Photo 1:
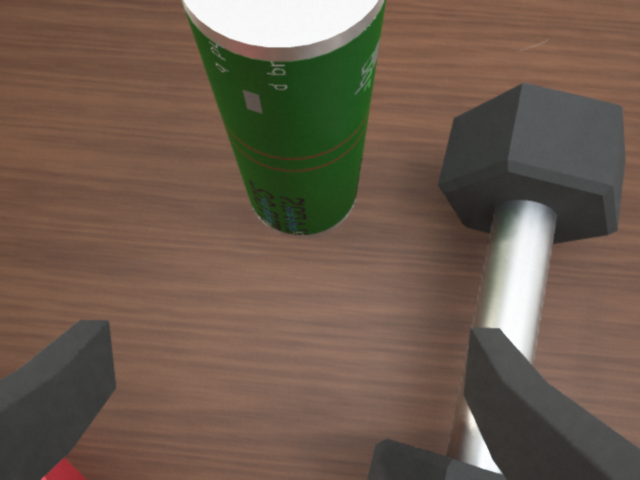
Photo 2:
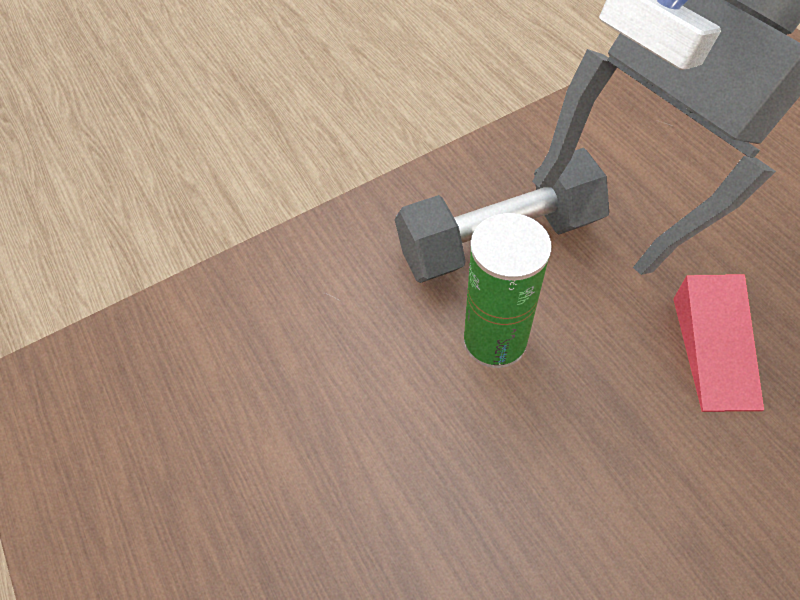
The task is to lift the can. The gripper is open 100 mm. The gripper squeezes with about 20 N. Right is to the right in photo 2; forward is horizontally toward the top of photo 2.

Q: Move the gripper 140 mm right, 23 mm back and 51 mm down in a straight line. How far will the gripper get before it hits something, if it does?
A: All the way
